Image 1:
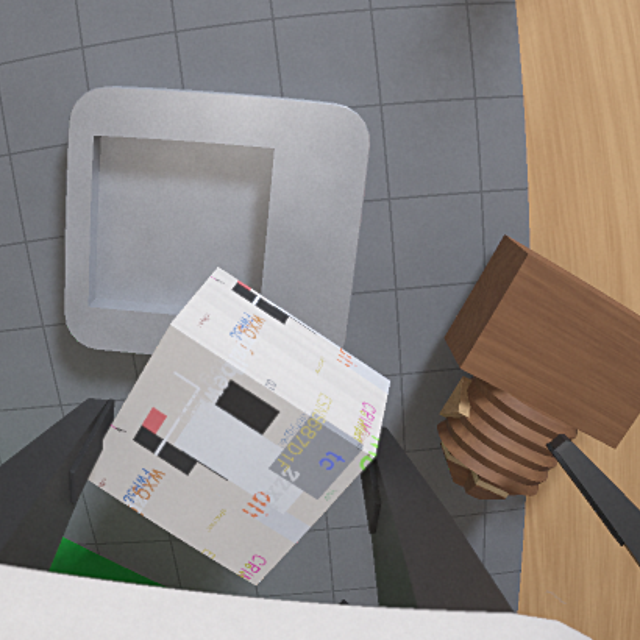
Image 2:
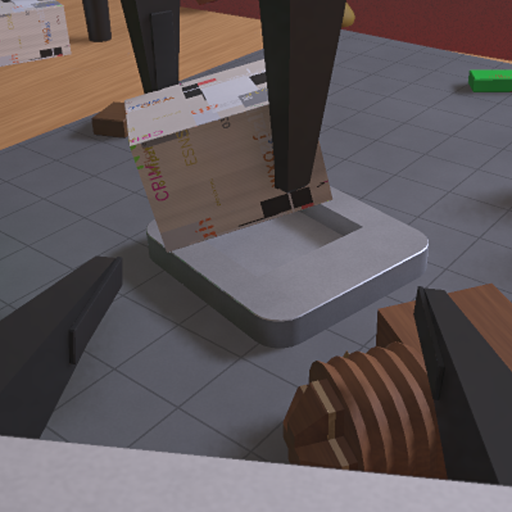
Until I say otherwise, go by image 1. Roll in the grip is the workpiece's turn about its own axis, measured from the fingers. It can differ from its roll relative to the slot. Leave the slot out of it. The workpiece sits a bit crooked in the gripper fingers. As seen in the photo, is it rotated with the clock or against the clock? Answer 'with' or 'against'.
with
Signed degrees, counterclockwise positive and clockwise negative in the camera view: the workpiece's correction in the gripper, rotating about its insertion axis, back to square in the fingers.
26°
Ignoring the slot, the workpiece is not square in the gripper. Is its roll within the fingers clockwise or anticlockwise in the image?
Clockwise
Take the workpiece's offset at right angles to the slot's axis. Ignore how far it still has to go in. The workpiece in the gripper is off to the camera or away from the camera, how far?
Away from the camera, 25.4 mm.
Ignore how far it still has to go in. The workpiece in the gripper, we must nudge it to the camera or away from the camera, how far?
To the camera, 25.4 mm.
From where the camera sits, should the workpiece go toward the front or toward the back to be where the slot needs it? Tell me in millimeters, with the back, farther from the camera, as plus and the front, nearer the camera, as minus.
-25.4 mm
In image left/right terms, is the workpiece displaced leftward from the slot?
No
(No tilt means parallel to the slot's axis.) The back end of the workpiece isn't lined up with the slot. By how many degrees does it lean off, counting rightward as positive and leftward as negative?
-9°
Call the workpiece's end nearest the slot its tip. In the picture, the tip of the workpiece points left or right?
right
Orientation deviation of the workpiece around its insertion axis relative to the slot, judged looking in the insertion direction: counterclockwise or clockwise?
clockwise
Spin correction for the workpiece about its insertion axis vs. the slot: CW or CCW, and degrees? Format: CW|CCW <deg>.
CCW 27
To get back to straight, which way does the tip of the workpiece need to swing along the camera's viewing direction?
Away from the camera
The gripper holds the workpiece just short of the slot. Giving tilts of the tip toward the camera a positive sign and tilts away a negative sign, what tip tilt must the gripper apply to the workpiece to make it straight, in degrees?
-10°
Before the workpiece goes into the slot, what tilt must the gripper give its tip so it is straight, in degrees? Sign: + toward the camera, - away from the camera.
-10°
